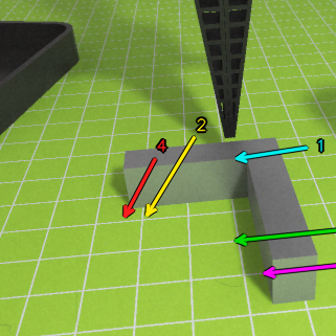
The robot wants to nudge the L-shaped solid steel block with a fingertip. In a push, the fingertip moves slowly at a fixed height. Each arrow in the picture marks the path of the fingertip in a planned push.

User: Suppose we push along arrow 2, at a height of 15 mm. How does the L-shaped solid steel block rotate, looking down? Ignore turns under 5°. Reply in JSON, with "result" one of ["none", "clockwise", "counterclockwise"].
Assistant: {"result": "counterclockwise"}
